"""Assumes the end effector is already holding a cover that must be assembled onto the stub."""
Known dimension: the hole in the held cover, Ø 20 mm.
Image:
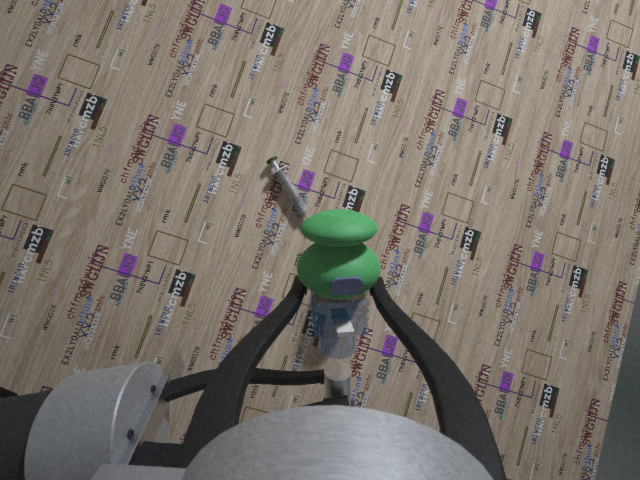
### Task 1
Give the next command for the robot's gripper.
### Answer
It's lined up and straight, so guide it straight on.
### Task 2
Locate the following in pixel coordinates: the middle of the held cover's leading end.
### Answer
(337, 346)
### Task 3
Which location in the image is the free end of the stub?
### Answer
(337, 370)
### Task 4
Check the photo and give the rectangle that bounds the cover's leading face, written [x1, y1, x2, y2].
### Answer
[319, 335, 356, 359]
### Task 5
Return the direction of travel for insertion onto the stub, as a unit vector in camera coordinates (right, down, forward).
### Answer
[0.02, 0.95, 0.32]
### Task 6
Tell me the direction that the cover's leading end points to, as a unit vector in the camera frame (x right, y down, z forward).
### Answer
[0.01, 0.95, 0.31]
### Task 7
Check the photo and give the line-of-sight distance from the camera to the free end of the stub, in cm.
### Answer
22.2 cm
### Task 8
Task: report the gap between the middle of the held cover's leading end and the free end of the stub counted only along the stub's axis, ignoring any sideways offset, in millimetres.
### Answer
19 mm
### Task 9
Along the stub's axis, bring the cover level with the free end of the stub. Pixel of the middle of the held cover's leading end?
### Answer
(337, 370)
